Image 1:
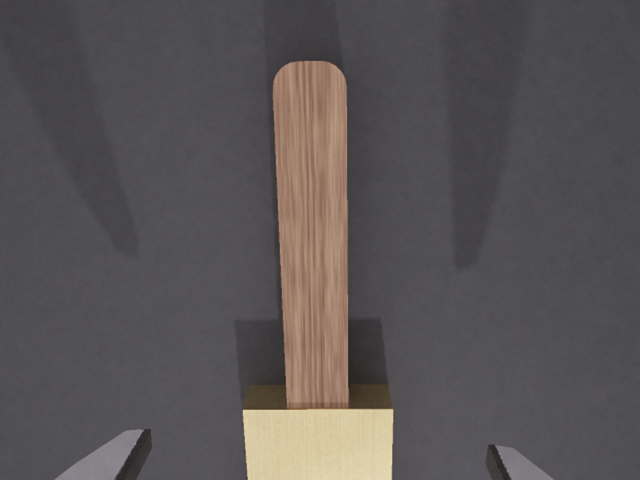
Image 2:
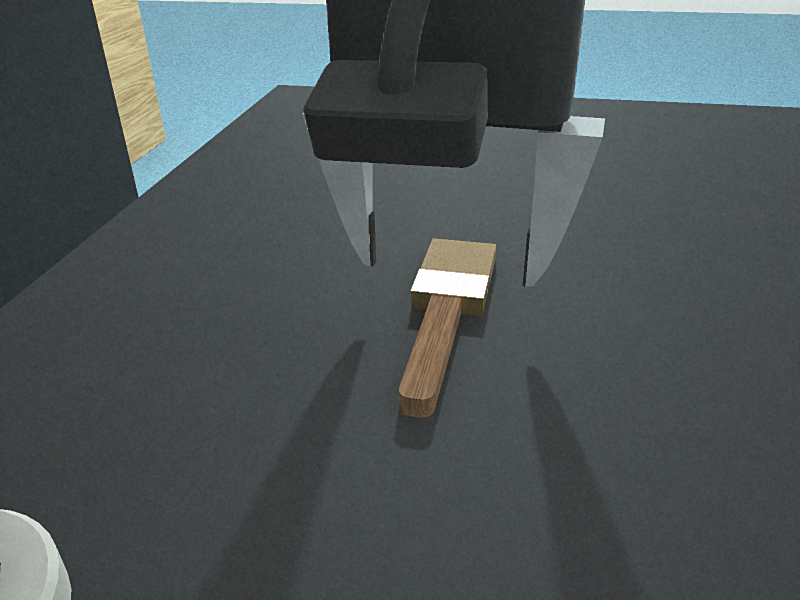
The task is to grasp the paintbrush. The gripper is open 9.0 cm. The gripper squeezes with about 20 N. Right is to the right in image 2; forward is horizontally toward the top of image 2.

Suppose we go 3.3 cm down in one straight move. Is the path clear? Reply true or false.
false
